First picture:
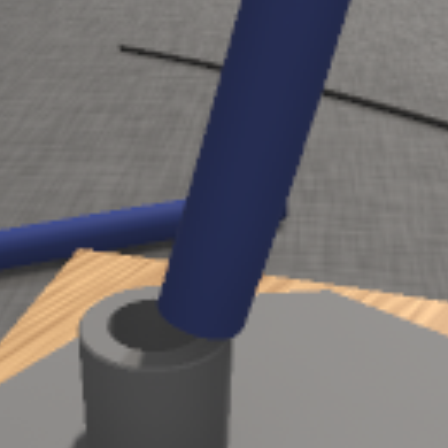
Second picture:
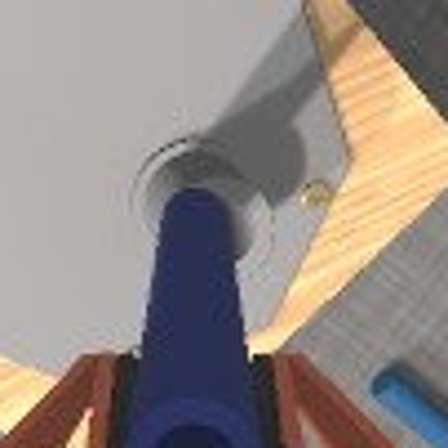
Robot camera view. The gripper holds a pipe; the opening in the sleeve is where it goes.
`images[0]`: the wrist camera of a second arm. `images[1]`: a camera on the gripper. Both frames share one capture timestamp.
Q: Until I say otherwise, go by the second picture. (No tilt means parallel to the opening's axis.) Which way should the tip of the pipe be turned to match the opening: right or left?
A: Left

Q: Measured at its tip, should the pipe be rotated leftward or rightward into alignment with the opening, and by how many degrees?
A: Leftward, 13°

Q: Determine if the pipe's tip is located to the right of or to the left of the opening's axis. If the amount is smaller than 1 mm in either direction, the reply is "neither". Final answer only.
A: Left

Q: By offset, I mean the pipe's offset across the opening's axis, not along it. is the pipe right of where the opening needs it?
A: no

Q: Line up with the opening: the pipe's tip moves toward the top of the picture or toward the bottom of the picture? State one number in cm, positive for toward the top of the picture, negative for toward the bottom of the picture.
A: -0.33

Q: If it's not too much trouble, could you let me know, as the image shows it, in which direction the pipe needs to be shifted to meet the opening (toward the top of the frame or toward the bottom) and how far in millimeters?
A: Toward the bottom of the frame, 3.3 mm

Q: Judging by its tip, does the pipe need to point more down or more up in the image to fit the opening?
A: up

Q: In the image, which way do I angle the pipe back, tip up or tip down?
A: Tip up

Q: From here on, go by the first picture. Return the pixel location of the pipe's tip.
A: (201, 313)

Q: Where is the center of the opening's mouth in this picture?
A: (155, 324)

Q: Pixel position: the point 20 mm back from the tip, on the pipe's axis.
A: (242, 181)

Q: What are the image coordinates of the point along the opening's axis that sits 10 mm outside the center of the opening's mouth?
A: (153, 259)

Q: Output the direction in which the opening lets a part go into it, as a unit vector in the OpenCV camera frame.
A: [0.05, 0.85, 0.53]

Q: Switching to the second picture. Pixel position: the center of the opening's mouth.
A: (220, 233)

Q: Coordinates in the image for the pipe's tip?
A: (194, 221)

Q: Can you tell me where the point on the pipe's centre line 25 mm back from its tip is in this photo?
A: (194, 247)

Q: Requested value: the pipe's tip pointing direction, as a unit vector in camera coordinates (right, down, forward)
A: [0.01, 0.01, 1.00]

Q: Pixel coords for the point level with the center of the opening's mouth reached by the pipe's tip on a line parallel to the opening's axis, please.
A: (192, 218)

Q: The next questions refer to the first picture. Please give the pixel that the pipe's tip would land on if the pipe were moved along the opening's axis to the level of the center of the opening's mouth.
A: (200, 323)
